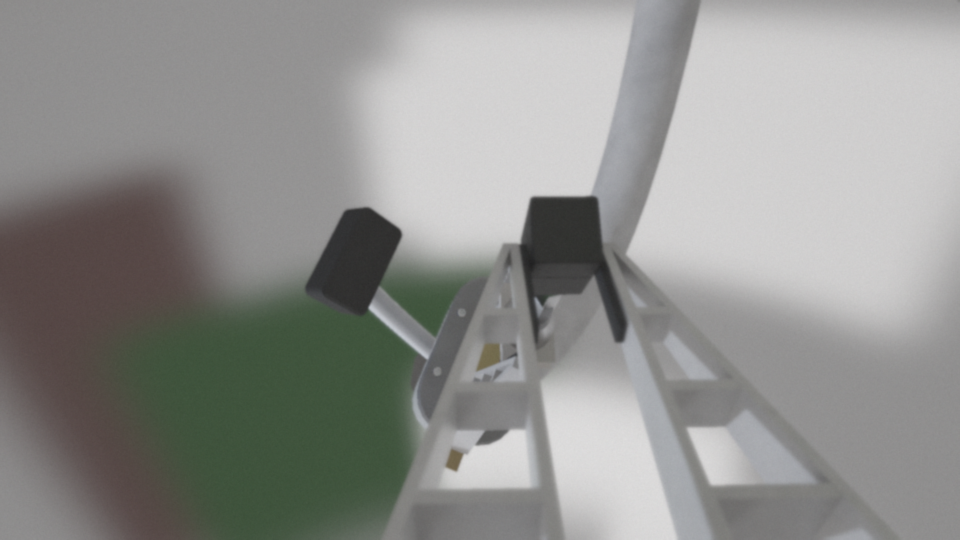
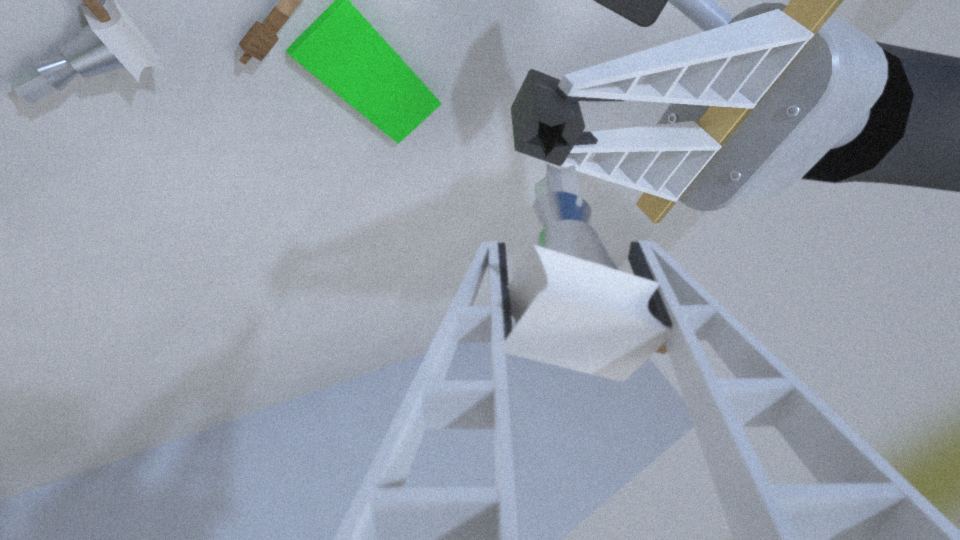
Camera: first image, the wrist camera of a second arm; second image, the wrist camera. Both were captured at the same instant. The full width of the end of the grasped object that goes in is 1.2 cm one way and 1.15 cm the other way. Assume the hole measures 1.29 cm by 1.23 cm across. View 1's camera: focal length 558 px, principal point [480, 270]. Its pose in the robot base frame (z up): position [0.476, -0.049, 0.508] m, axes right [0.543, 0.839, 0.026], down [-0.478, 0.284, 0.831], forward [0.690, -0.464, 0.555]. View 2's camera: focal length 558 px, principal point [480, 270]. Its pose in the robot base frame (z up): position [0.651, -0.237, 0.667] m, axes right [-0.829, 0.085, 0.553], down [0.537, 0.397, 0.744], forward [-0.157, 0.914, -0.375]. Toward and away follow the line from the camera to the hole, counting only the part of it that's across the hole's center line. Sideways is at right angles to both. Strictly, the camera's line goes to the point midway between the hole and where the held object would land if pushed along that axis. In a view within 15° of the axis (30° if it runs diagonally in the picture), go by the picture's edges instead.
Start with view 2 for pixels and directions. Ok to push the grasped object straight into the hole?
Yes. It's lined up and straight, so slide it straight in.
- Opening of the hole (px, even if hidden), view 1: [551, 264]
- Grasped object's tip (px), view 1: [541, 288]
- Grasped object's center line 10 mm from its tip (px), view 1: [537, 298]
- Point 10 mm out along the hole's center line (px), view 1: [546, 277]
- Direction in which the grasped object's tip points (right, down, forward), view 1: [0.02, -0.32, -0.95]
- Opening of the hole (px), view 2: [549, 137]
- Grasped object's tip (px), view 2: [557, 179]
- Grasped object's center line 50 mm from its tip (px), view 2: [582, 324]
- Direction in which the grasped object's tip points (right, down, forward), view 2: [-0.01, -0.71, 0.71]
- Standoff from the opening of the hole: 20.6 mm
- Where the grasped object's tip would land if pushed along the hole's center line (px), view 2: [549, 137]
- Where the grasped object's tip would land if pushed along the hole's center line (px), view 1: [551, 265]
